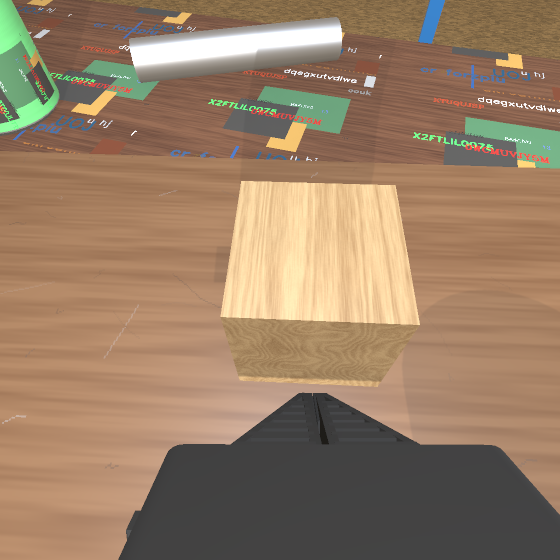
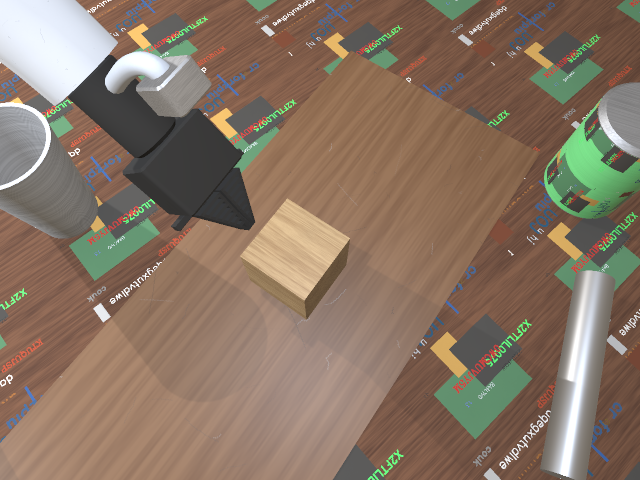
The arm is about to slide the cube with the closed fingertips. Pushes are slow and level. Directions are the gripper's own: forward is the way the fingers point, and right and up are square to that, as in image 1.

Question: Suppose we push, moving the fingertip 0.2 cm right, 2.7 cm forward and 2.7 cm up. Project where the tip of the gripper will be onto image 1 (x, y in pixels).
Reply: (313, 316)

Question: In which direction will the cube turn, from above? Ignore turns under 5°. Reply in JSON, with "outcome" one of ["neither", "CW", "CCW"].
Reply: {"outcome": "neither"}

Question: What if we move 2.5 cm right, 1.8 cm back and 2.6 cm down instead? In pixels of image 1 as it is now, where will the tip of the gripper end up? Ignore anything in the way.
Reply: (395, 524)

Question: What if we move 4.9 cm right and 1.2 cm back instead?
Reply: (474, 437)
